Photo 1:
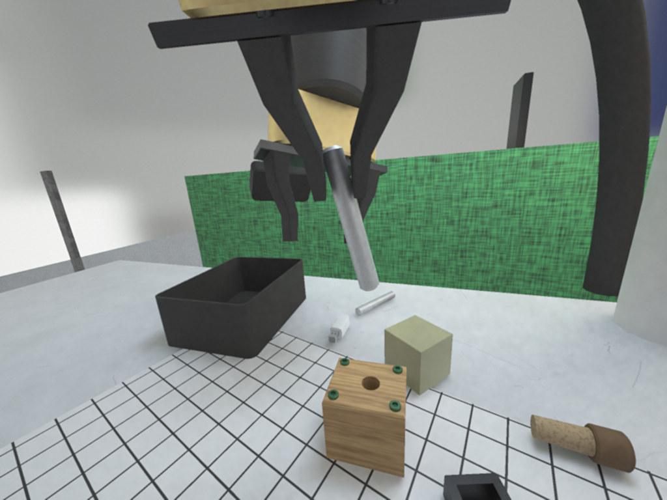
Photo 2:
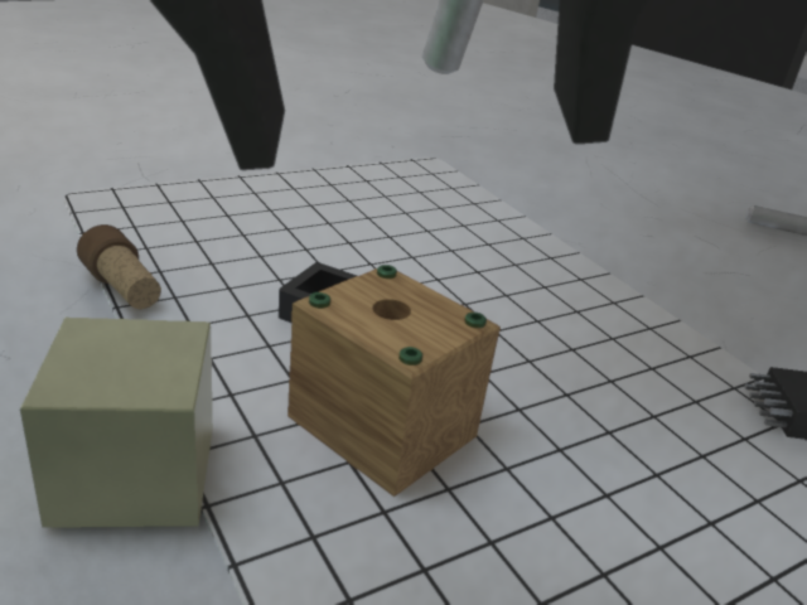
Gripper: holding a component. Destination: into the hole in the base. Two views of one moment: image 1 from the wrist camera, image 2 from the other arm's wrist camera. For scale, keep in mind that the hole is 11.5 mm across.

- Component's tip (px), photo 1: [370, 288]
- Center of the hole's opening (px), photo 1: [370, 383]
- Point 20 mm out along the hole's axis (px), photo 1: [370, 355]
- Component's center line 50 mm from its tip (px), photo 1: [343, 191]
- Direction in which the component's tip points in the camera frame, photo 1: [0.28, 0.94, 0.19]
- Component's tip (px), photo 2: [438, 68]
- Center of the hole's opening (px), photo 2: [391, 309]
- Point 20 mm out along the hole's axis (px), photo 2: [399, 248]
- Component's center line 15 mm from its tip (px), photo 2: [457, 11]
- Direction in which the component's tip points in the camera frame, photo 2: [-0.28, 0.73, 0.62]
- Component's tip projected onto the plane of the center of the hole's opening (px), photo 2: [407, 295]
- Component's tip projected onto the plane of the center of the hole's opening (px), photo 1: [373, 396]
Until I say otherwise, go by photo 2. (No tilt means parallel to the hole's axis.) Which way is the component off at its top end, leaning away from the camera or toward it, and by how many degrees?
Toward the camera, 9°
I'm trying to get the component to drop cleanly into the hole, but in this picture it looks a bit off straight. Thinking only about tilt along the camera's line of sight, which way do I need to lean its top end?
Away from the camera
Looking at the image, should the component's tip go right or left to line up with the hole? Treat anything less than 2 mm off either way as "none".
Left
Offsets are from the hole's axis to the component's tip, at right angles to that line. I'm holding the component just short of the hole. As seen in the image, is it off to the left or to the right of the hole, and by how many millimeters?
To the right, 4 mm
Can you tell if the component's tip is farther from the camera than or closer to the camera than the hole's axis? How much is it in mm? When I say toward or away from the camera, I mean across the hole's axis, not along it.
Farther, 9 mm
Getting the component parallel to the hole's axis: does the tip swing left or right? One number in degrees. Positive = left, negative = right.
-10
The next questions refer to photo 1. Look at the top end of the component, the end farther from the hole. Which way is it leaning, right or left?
Left
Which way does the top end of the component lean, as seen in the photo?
Left
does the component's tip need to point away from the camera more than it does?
yes
